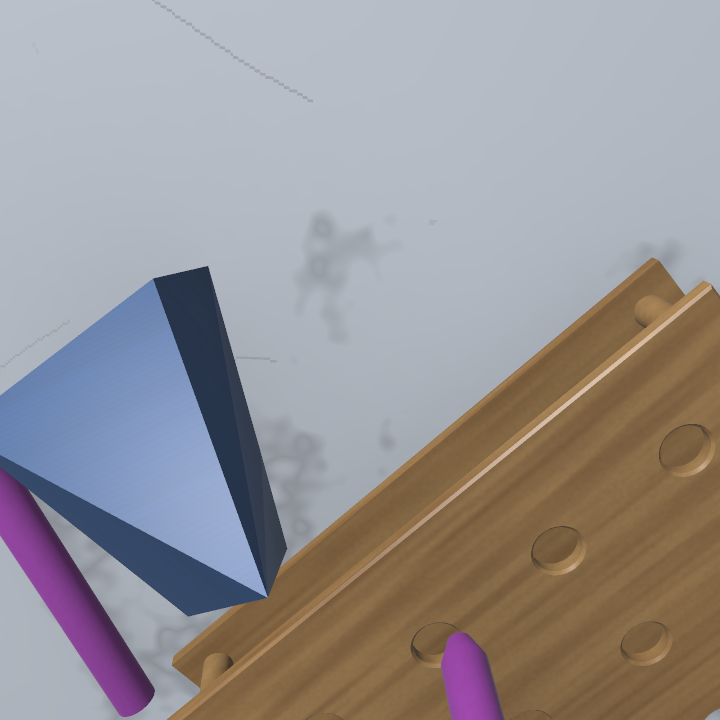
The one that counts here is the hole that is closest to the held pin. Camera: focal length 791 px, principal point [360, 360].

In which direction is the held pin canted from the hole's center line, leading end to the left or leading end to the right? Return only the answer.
right
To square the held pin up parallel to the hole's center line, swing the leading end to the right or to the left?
left
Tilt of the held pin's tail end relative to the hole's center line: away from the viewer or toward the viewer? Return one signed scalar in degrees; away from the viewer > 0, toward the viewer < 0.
+8
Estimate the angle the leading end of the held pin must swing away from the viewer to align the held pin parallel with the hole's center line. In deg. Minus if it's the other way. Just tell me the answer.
+8
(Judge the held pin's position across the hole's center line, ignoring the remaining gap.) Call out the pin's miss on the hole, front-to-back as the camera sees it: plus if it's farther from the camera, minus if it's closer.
-1.6 mm
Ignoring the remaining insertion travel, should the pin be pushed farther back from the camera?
Yes.
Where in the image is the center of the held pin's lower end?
[459, 641]
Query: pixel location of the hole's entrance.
[437, 645]
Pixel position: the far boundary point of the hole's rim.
[443, 664]
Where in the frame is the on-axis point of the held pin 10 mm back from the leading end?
[472, 698]
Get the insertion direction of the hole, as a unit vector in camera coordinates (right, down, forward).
[-0.09, -0.32, 0.94]
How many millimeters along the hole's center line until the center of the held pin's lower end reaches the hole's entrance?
2.3 mm
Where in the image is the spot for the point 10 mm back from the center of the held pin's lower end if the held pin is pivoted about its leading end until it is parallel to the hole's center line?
[474, 690]
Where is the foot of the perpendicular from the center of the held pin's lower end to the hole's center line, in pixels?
[440, 656]
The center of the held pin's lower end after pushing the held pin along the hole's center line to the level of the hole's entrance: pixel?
[456, 630]
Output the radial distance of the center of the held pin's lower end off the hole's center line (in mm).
3.6
